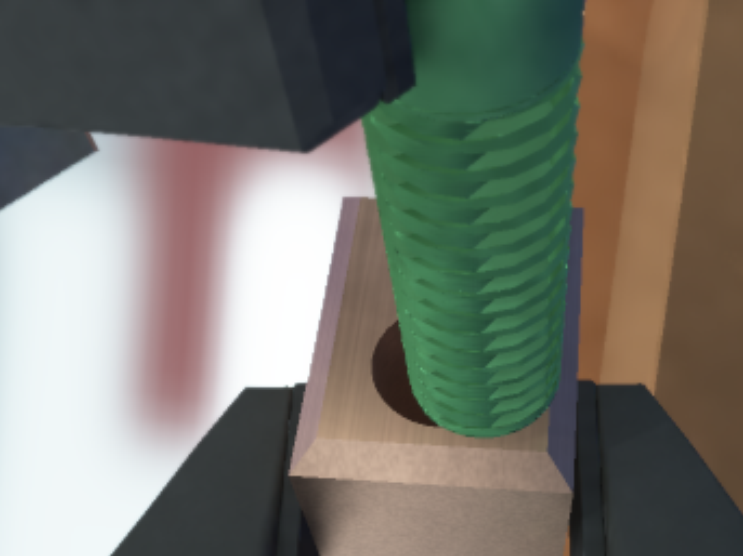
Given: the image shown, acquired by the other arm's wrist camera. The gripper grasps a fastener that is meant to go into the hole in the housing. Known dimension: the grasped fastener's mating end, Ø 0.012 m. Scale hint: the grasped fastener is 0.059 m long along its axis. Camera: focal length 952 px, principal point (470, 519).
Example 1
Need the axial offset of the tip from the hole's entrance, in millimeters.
2.2 mm

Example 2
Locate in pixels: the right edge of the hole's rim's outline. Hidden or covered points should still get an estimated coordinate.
(522, 360)

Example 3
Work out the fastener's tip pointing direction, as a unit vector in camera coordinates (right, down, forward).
[0.05, 0.43, 0.90]

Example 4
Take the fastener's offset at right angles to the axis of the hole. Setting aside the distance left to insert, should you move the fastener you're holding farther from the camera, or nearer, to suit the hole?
Farther

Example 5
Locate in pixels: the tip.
(485, 376)

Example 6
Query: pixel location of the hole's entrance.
(446, 363)

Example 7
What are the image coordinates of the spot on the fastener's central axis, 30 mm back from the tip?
(465, 37)

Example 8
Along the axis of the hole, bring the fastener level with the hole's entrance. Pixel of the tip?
(485, 393)

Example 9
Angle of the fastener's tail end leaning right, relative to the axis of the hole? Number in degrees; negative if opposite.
-1.7

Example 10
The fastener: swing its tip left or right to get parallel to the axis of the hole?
Left

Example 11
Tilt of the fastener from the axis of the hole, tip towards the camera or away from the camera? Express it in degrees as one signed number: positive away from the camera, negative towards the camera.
1.4

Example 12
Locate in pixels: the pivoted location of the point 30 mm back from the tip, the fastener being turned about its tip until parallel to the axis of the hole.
(483, 26)

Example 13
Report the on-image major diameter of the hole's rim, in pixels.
151 px

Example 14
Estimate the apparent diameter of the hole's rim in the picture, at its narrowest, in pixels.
122 px
